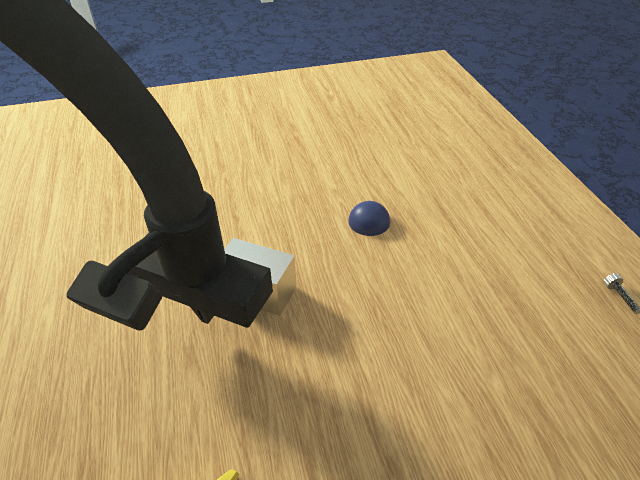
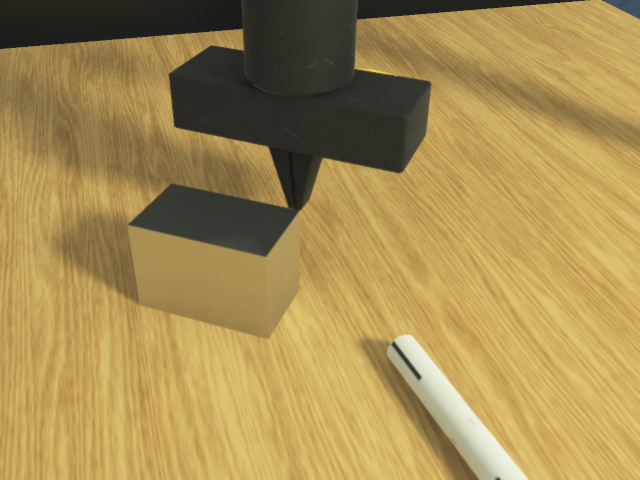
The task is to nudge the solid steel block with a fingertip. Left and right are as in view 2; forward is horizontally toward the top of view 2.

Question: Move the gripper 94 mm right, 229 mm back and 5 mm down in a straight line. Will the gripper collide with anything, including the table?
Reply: No
